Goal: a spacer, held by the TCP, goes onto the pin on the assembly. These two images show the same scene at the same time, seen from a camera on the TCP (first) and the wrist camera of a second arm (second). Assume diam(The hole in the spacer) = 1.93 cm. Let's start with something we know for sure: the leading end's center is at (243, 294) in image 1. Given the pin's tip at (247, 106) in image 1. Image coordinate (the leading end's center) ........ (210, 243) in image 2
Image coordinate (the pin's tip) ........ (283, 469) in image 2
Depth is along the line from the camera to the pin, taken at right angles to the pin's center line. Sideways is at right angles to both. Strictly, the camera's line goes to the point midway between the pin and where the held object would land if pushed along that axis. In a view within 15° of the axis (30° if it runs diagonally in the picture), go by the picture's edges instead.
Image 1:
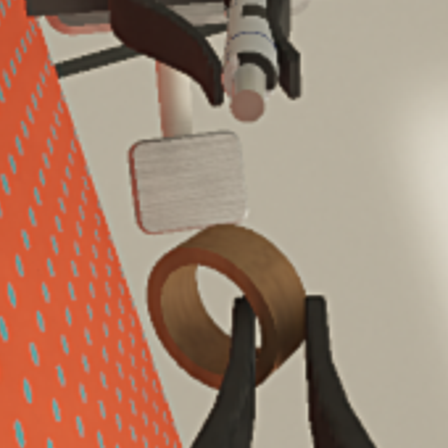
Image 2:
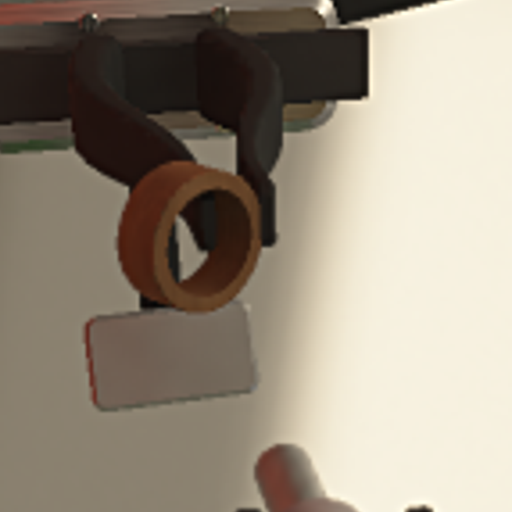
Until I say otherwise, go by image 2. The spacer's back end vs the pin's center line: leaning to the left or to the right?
left
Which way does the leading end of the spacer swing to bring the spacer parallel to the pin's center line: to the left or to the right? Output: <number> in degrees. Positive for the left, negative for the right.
30.6
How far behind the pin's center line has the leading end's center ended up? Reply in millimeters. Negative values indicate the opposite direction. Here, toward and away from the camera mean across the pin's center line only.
-9.4
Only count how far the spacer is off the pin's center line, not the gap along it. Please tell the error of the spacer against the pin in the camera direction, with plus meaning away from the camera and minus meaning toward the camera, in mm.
-9.4 mm
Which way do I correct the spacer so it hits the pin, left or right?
left
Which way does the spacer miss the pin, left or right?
right
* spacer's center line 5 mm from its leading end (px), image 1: (226, 307)
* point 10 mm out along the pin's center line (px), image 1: (246, 122)
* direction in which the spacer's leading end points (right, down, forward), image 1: [0.55, -0.33, 0.77]
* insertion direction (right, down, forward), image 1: [0.02, -0.39, 0.92]
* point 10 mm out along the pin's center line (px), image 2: (268, 435)
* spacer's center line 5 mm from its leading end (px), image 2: (192, 237)
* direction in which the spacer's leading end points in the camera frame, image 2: [0.70, 0.25, -0.66]
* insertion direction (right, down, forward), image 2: [0.22, 0.37, -0.90]
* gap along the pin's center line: 63.5 mm
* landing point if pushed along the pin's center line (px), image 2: (283, 401)
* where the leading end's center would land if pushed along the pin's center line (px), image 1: (250, 148)
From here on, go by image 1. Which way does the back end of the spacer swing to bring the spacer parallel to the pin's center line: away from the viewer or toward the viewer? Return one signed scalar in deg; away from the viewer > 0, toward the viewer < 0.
-2.0
